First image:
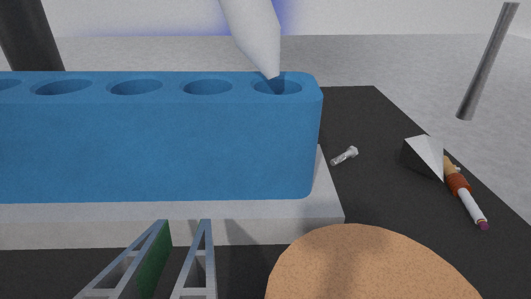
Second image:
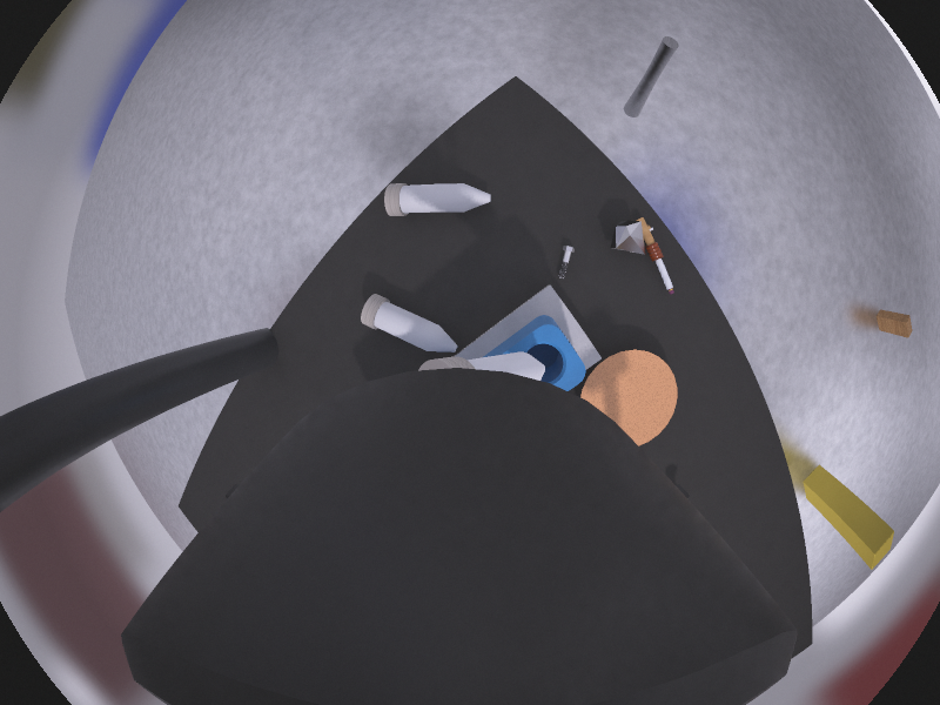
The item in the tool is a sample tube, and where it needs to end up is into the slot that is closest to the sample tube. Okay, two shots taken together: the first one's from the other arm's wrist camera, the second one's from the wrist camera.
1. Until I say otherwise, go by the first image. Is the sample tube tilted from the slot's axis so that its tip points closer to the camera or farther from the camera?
Closer

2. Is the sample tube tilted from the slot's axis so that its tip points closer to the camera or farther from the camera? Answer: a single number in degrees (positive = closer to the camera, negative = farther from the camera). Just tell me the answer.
22.6

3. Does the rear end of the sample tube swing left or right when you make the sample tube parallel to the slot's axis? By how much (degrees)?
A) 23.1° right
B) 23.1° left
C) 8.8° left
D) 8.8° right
A

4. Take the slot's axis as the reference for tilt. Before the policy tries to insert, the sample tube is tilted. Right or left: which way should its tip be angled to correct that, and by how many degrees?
Left, 23.1 degrees
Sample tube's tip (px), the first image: (273, 77)
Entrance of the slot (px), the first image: (277, 84)
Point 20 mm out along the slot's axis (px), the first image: (279, 48)
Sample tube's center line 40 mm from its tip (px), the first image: (247, 8)
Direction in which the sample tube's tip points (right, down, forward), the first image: [0.37, 0.92, 0.15]
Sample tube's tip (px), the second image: (540, 368)
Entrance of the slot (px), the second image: (543, 364)
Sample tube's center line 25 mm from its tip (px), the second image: (521, 373)
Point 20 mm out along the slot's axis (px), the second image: (544, 372)
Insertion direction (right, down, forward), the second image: [0.18, -0.21, 0.96]
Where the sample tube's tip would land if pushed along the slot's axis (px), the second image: (540, 367)
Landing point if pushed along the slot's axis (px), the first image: (273, 84)
